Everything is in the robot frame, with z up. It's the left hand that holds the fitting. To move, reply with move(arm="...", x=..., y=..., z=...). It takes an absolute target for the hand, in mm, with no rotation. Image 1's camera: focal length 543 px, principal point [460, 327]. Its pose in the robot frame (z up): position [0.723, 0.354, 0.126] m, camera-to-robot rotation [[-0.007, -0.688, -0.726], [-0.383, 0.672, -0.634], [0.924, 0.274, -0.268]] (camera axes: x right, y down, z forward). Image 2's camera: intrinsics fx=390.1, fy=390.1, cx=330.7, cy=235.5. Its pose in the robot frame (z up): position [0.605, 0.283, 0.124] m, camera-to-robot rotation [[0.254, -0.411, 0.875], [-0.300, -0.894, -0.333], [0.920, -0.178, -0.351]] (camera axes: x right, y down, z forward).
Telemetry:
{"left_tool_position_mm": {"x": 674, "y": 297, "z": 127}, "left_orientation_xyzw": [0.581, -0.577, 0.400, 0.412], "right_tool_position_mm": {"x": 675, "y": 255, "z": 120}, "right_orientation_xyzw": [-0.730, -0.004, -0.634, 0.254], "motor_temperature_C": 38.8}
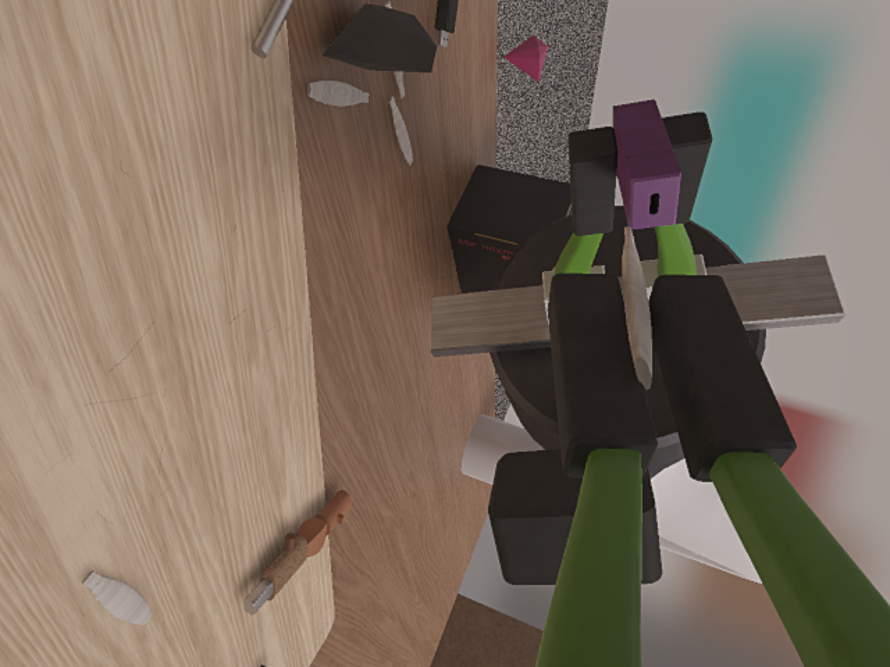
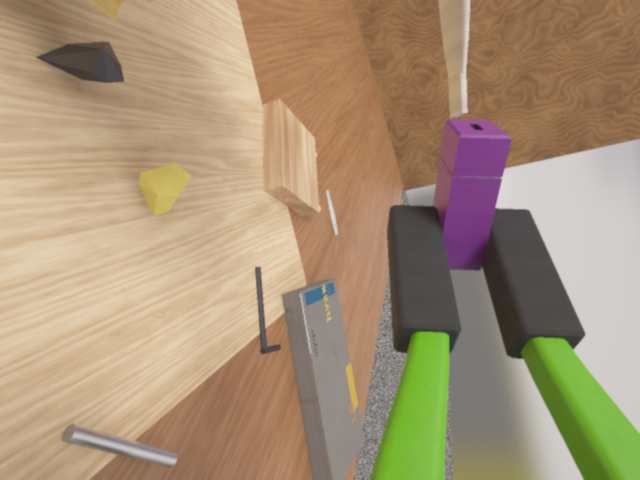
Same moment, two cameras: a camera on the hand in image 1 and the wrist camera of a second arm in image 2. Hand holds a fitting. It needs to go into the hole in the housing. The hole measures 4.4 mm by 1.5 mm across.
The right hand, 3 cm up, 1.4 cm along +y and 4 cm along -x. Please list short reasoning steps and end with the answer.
Now at {"x": 675, "y": 255, "z": 120}
Move by {"x": -40, "y": 14, "z": 30}
x: 675 - 40 = 635
y: 255 + 14 = 269
z: 120 + 30 = 150
So: move(arm="right", x=635, y=269, z=150)
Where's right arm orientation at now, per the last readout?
[-0.730, -0.004, -0.634, 0.254]
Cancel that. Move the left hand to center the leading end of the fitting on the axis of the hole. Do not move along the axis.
move(arm="left", x=679, y=296, z=130)
